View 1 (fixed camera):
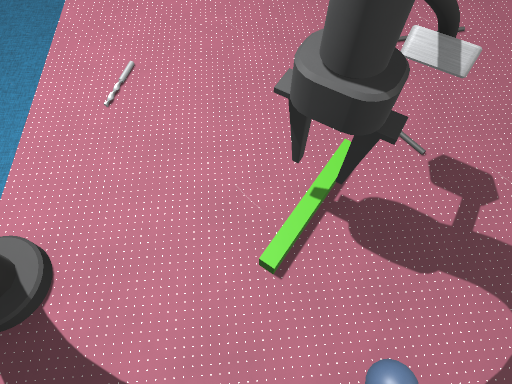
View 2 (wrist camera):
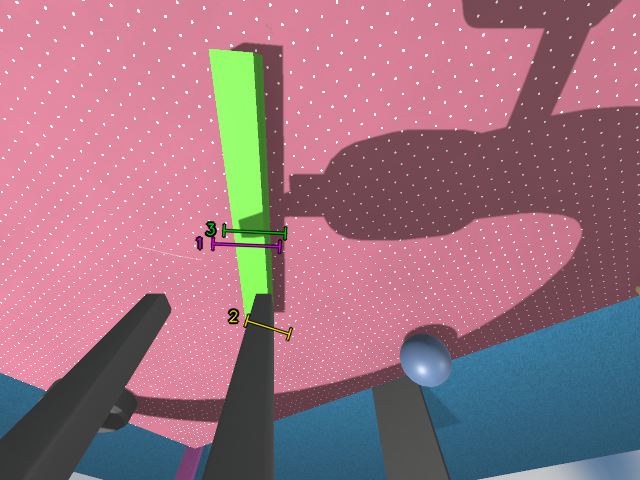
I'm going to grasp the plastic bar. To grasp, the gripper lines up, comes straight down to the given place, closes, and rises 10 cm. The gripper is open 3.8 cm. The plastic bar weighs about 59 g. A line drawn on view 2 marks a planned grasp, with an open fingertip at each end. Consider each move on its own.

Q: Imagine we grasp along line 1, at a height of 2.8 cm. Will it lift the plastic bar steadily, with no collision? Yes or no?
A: No

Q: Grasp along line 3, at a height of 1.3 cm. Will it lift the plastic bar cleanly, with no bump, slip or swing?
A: Yes.
